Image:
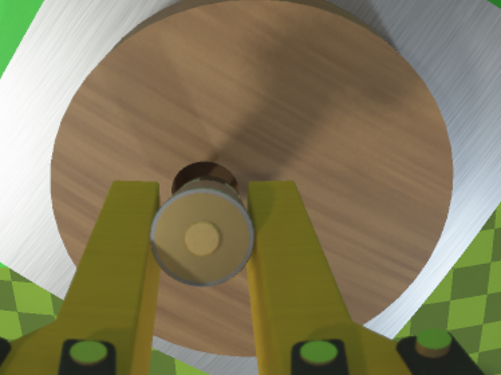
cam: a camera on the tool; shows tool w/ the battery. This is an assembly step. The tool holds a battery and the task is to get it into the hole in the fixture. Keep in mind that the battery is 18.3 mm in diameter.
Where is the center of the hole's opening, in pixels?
[205, 191]
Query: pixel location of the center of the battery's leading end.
[207, 208]
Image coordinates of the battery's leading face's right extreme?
[241, 212]
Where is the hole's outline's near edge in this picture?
[209, 161]
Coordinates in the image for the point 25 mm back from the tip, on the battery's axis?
[205, 216]
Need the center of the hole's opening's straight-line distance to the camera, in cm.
19.4 cm
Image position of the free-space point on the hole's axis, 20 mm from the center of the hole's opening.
[200, 223]
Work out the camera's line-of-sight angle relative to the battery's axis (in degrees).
5
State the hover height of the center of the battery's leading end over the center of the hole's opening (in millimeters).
10.7
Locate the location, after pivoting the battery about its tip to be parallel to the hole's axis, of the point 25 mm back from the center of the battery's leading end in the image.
[201, 253]
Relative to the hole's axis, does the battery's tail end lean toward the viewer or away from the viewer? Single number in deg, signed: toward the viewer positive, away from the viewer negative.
+22
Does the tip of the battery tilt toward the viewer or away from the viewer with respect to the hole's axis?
away
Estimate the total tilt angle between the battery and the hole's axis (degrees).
22
